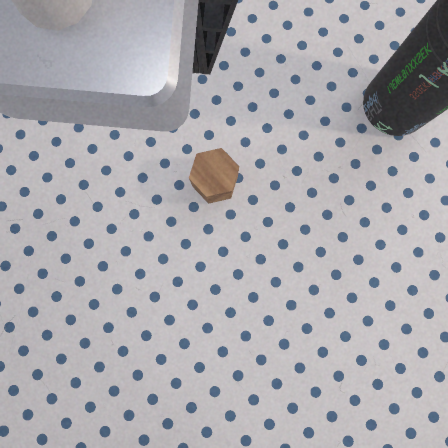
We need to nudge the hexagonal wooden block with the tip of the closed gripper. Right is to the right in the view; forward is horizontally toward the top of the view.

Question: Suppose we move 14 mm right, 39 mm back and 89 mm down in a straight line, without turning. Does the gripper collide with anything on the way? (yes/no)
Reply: yes
